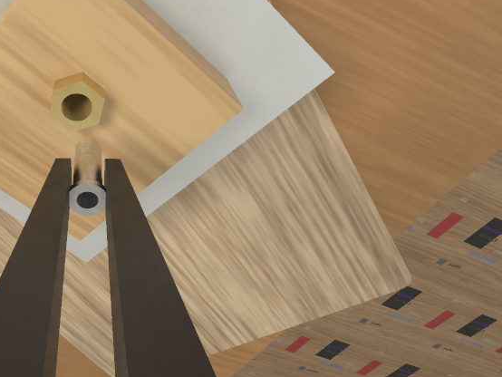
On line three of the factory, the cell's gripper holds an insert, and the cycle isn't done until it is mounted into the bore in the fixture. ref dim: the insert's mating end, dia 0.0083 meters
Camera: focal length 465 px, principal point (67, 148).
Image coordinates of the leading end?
(88, 148)
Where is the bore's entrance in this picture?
(76, 107)
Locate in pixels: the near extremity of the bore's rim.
(77, 93)
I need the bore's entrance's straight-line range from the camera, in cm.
15.7 cm
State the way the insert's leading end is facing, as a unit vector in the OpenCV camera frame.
[0.04, -0.55, 0.83]
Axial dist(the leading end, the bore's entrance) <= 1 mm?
no
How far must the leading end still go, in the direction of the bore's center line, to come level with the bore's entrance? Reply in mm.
15 mm
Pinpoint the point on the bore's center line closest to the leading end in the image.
(75, 130)
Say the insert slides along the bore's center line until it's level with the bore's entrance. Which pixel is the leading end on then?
(88, 124)
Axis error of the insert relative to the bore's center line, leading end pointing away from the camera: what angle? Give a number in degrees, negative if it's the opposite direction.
+1
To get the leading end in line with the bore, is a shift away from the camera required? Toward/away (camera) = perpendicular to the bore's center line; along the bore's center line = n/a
no
